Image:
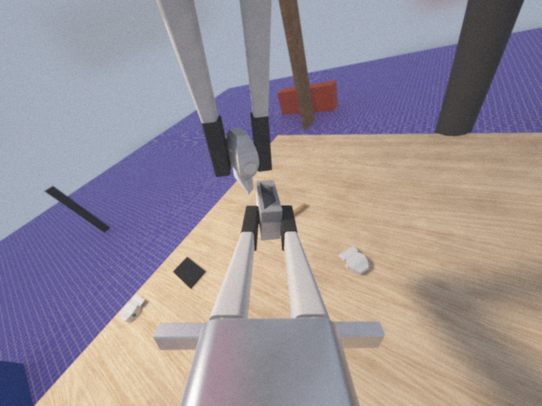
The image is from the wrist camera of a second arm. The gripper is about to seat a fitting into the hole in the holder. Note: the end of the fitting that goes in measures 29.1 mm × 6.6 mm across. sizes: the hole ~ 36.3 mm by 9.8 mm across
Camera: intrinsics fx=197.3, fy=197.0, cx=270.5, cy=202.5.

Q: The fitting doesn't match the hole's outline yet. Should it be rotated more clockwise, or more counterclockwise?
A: It should be rotated more clockwise.
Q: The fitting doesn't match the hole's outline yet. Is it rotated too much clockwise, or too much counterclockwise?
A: It's rotated too much counterclockwise.
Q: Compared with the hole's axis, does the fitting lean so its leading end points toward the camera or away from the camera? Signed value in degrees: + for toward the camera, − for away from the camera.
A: -1.5
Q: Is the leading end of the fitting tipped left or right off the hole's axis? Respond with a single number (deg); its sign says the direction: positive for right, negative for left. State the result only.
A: 2.8
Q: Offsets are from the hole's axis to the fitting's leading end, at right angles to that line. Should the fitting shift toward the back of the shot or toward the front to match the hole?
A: Toward the front
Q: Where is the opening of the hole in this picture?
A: (268, 194)
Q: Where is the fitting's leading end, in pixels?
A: (245, 184)
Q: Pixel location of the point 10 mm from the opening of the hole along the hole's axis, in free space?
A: (268, 183)
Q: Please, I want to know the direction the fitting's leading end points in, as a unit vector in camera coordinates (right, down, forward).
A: [0.02, 0.77, 0.64]
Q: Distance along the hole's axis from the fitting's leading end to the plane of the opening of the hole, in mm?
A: 7.8 mm
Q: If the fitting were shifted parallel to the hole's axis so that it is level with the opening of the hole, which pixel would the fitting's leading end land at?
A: (245, 193)
